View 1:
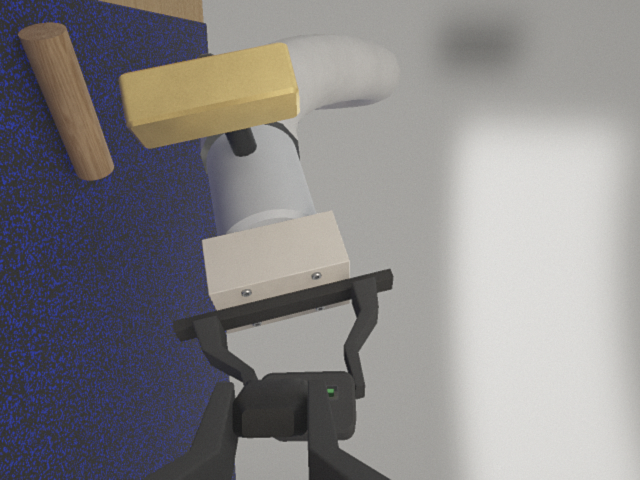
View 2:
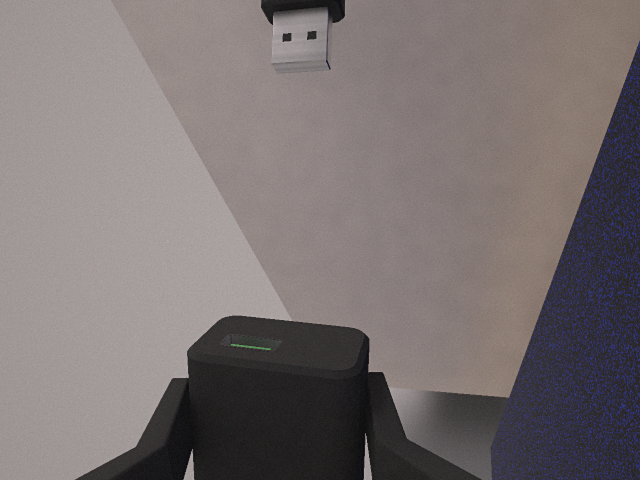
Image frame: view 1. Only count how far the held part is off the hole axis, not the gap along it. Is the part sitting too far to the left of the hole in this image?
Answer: Yes
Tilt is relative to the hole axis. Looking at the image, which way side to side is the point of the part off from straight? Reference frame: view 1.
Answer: Left
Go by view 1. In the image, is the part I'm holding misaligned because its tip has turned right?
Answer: No
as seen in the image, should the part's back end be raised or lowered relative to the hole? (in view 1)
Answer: it should be raised.
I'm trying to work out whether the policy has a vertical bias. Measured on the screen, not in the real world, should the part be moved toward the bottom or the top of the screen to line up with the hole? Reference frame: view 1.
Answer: Top
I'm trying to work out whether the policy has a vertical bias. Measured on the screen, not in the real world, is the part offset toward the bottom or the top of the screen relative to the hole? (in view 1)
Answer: Bottom
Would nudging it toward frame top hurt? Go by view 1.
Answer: No
